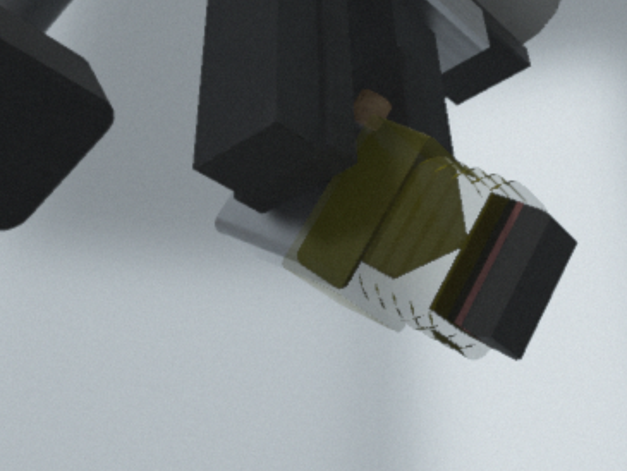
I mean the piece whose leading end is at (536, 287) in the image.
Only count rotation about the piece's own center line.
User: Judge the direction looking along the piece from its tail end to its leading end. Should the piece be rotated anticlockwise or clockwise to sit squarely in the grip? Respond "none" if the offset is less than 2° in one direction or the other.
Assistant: clockwise
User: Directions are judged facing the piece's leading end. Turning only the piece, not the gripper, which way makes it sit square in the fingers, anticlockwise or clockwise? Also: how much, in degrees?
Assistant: 5° anticlockwise
